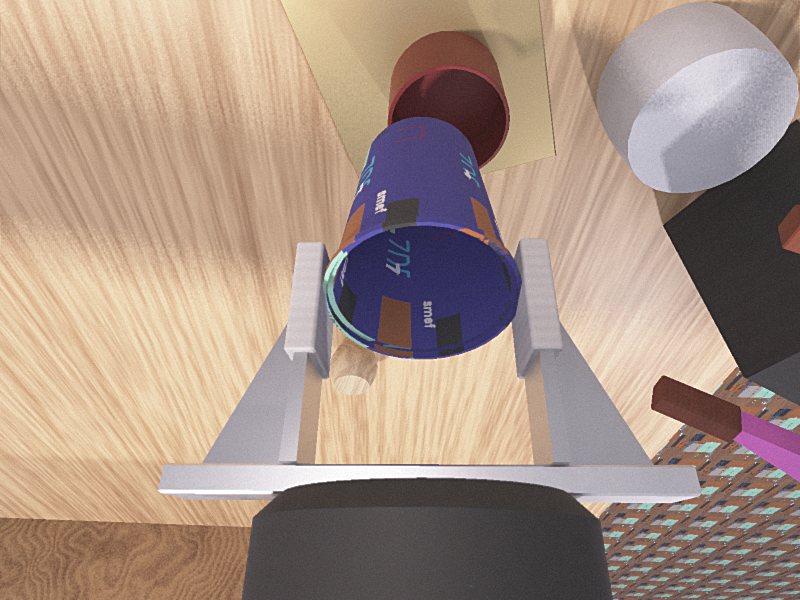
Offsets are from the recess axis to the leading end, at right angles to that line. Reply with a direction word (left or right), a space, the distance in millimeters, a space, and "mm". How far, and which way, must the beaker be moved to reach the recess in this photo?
right 10 mm
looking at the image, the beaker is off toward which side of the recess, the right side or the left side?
the left side
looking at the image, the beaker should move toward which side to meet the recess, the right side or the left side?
the right side
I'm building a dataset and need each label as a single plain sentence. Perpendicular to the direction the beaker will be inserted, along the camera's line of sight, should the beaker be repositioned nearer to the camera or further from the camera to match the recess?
It should be repositioned nearer to the camera.
